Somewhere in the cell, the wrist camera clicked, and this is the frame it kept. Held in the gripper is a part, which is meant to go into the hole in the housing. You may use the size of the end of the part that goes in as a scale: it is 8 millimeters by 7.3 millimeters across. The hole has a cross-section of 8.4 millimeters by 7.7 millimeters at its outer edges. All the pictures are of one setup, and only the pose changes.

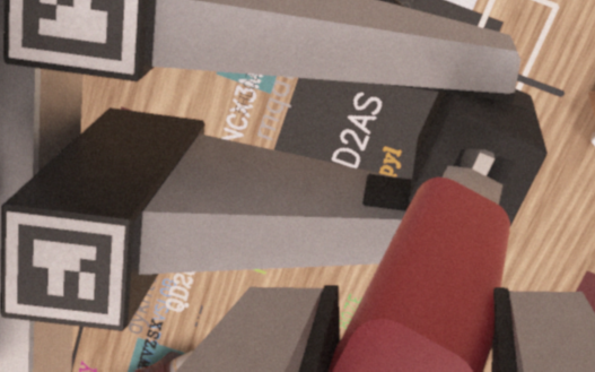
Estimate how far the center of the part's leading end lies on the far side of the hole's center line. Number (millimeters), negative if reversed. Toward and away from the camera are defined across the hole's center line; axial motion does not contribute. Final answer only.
-0.7
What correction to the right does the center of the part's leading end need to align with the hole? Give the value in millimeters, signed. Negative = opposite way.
2.0
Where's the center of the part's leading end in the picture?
[463, 196]
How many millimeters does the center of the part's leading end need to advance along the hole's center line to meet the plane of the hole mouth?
7.3 mm

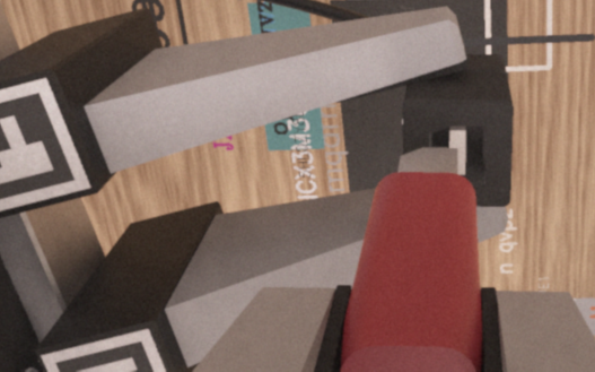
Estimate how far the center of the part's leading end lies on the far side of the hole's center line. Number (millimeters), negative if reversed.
0.8
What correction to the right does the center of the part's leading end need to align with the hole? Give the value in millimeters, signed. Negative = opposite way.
3.6
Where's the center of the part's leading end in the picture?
[428, 175]
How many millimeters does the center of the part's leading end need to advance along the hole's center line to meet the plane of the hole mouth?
5.2 mm

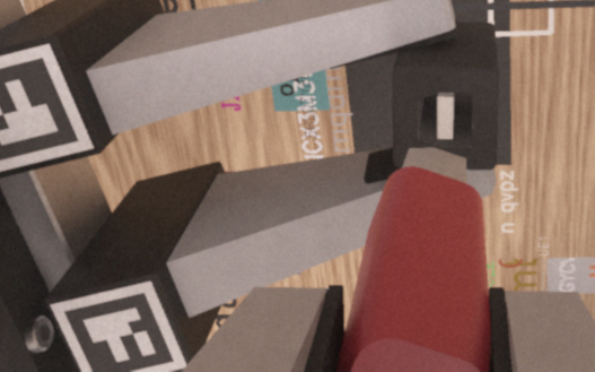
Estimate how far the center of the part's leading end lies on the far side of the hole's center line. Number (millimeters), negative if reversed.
3.5
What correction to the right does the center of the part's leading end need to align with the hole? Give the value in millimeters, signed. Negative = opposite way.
1.4
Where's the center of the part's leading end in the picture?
[428, 175]
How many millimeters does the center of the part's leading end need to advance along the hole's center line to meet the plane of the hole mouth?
10.2 mm

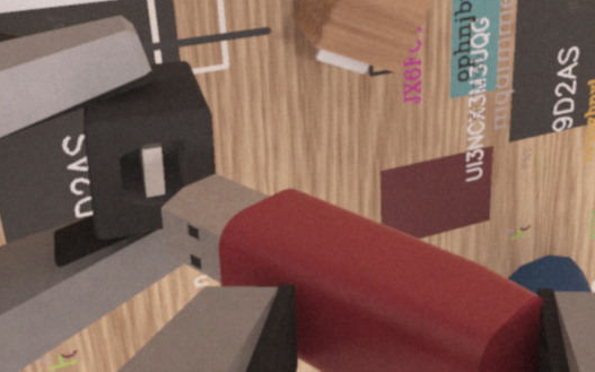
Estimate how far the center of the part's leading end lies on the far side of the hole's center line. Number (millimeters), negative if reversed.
0.7
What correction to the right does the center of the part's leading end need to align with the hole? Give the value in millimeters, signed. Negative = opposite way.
-2.8
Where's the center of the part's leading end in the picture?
[190, 216]
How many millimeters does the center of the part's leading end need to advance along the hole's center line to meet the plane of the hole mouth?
12.3 mm

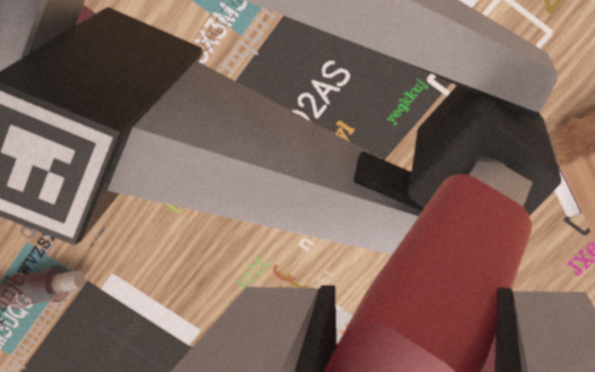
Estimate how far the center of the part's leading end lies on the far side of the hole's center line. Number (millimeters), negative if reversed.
-0.9
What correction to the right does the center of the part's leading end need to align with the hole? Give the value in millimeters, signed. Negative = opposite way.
-1.0
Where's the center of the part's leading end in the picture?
[493, 192]
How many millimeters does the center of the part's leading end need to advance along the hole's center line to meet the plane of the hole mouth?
3.4 mm

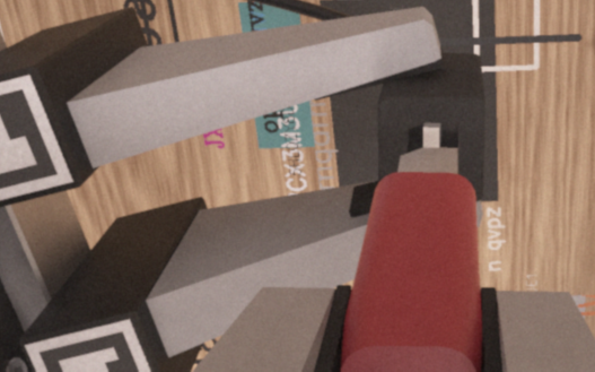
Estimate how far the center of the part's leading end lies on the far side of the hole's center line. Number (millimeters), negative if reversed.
0.0
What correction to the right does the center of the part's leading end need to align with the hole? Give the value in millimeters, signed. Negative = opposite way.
0.0
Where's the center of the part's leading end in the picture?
[428, 175]
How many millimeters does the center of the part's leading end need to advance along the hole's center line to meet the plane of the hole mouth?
8.1 mm

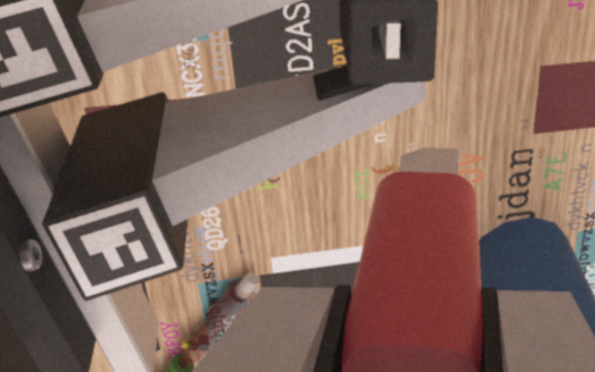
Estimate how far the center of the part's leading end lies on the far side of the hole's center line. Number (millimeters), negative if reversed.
2.7
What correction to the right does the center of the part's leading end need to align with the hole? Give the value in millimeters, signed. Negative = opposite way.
1.3
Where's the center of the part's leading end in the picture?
[429, 175]
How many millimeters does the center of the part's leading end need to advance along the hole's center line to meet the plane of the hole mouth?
36.3 mm

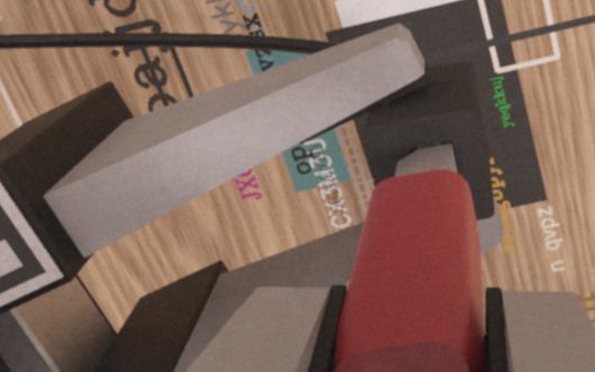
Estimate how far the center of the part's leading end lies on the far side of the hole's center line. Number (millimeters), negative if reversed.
-0.1
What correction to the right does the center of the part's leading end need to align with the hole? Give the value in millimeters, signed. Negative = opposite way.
0.0
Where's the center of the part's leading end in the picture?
[429, 176]
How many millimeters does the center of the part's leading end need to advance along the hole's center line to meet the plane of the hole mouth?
0.8 mm
